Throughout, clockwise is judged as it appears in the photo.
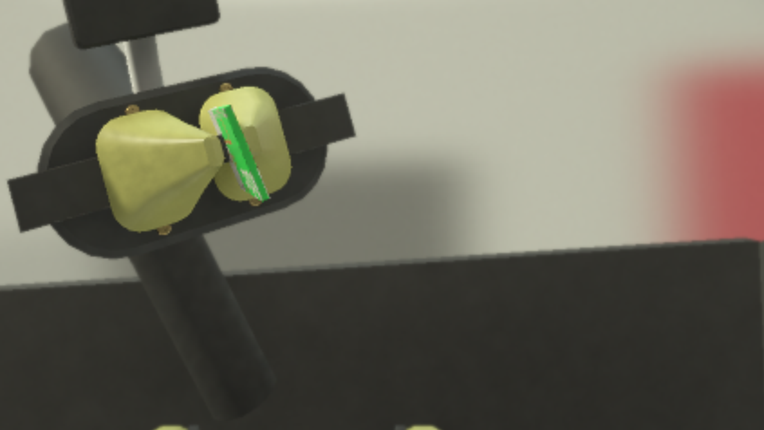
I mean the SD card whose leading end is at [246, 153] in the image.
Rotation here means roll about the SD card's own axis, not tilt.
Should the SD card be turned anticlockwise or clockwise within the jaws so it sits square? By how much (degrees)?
clockwise, 9°
